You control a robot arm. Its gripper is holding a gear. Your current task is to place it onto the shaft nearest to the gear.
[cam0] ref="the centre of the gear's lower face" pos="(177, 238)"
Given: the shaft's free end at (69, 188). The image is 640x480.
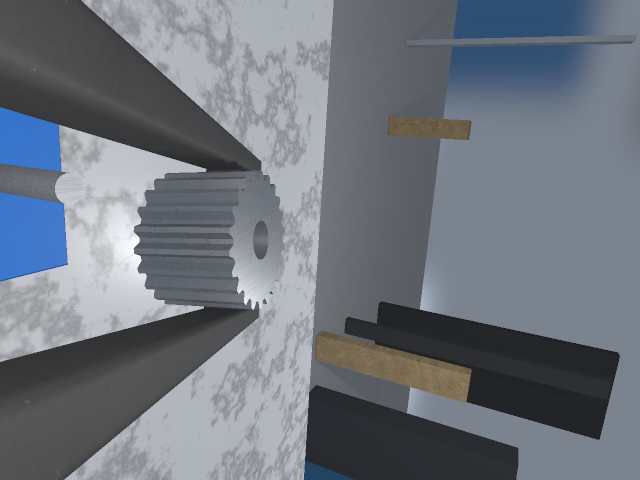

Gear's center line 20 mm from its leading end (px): (247, 239)
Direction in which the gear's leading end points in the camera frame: [-0.96, -0.02, 0.26]
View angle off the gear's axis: 57°
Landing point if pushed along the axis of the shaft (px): (66, 217)

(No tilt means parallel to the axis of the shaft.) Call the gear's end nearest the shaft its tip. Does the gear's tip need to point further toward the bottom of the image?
No

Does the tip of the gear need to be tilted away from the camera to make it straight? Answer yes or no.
yes
